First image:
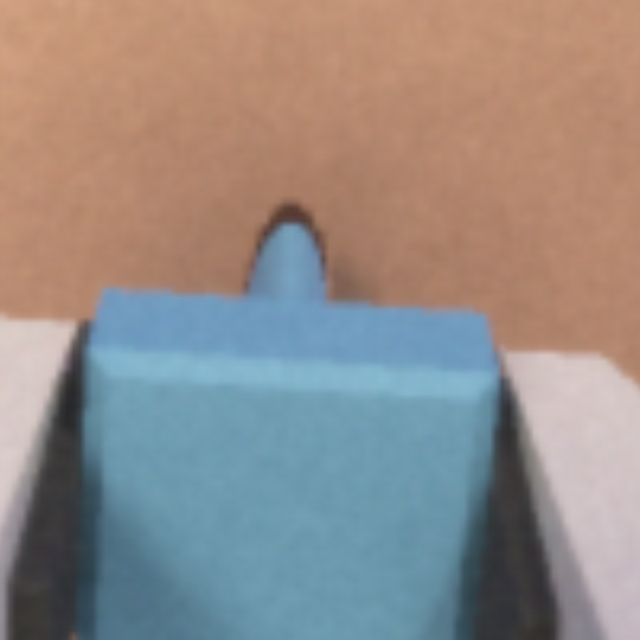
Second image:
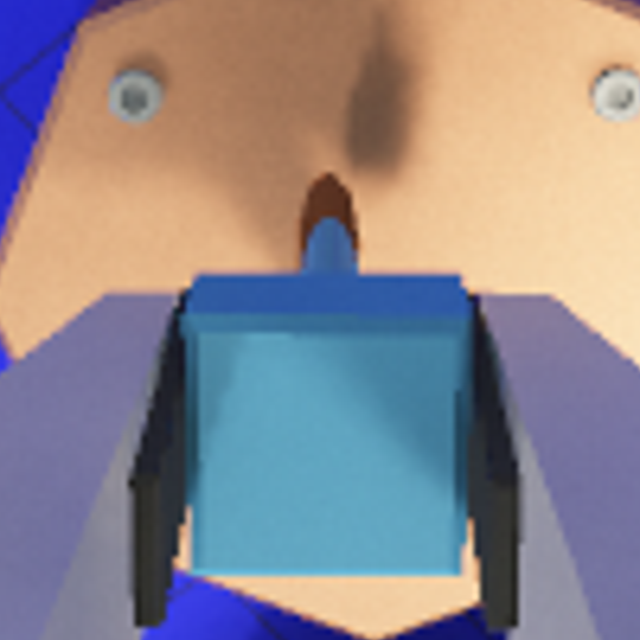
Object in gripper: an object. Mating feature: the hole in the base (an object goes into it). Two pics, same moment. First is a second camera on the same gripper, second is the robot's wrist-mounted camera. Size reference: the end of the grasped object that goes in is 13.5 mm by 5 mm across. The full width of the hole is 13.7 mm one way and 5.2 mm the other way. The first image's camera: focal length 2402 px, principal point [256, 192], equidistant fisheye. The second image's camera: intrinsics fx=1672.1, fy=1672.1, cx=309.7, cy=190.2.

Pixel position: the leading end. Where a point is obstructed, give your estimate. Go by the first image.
[284, 326]
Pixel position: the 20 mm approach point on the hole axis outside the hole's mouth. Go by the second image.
[325, 334]
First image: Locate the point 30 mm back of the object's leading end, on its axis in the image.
[280, 522]
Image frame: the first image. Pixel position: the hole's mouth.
[286, 310]
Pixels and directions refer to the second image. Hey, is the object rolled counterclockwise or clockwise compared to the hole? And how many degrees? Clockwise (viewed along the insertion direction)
Clockwise, 1°
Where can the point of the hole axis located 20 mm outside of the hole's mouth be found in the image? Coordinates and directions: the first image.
[288, 402]
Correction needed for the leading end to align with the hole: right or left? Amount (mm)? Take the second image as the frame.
Left, 0.2 mm
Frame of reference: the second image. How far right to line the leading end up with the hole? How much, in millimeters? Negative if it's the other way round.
-0.2
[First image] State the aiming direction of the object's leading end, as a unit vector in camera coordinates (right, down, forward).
[0.02, -0.26, 0.97]
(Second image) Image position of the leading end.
[329, 289]
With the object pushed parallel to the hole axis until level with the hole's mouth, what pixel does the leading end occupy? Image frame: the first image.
[284, 294]
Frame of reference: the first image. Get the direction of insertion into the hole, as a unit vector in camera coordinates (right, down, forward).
[0.01, -0.21, 0.98]
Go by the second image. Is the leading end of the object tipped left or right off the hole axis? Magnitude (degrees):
0°
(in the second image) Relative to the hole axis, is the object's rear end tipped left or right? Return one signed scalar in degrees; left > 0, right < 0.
0
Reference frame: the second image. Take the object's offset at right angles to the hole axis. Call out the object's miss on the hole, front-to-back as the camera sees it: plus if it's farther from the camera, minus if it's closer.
+1.1 mm
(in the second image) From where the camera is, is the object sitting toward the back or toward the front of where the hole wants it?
back
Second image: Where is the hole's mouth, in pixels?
[328, 246]
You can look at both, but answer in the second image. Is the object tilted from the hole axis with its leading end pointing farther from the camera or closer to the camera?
Farther
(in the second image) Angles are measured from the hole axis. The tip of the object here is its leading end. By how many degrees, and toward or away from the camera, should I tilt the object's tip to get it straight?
3 degrees, toward the camera.
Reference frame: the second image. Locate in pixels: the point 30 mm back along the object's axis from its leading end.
[327, 428]
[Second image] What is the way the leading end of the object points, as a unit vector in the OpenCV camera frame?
[0.02, -0.26, 0.97]
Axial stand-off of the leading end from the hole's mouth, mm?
7.9 mm
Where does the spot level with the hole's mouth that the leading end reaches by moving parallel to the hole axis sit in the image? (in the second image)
[330, 257]
